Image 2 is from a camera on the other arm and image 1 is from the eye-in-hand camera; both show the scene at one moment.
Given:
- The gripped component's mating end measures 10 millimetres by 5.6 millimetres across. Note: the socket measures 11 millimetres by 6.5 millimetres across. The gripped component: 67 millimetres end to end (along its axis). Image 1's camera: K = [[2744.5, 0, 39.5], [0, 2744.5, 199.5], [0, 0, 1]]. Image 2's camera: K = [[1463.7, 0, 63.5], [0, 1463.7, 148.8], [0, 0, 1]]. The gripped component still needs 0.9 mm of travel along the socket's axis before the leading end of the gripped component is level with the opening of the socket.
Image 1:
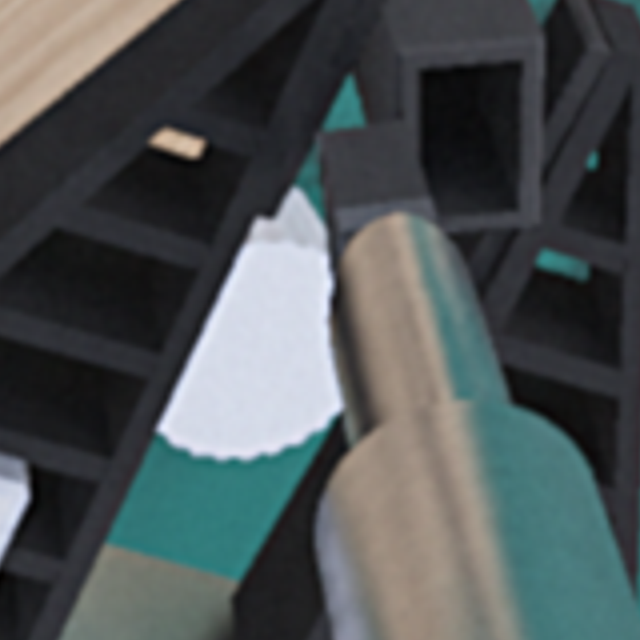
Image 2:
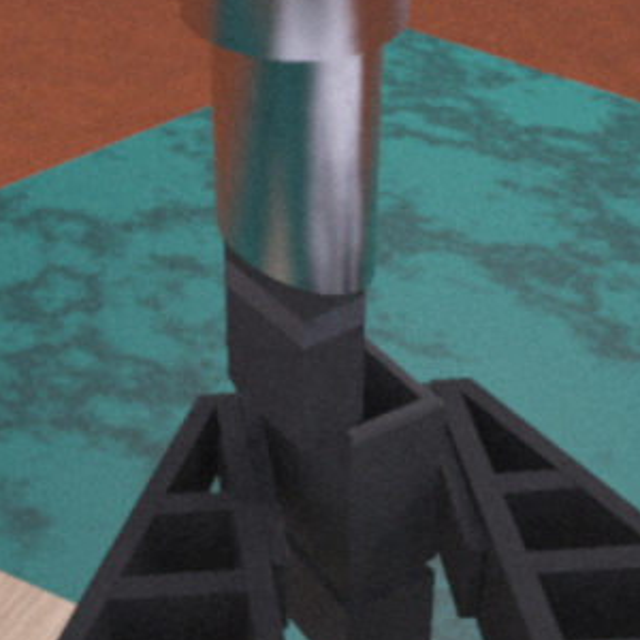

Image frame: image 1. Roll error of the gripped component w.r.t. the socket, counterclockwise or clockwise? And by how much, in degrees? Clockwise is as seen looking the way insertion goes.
counterclockwise, 3.3°
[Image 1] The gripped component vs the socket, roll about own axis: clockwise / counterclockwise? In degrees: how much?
counterclockwise, 3.3°
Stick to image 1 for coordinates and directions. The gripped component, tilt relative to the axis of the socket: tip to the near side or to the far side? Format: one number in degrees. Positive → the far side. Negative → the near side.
0.0
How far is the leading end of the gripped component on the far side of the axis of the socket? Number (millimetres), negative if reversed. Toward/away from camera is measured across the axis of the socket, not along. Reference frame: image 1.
0.3
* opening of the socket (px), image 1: (469, 140)
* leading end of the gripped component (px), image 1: (363, 185)
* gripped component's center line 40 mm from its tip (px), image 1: (474, 590)
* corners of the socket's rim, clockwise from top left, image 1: (417, 67), (523, 59), (520, 211), (418, 219)
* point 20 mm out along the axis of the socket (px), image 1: (530, 316)
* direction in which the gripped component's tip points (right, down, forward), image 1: [-0.04, -0.51, 0.86]
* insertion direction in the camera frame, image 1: [-0.04, -0.51, 0.86]
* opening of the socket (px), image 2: (348, 375)
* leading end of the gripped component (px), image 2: (293, 409)
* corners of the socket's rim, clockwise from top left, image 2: (278, 352), (341, 327), (422, 398), (355, 426)
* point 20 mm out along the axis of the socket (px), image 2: (352, 167)
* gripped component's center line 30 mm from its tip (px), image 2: (292, 74)
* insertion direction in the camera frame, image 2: [0.08, 0.86, 0.50]
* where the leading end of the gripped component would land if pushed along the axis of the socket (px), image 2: (293, 418)
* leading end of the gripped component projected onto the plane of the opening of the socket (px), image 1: (362, 178)
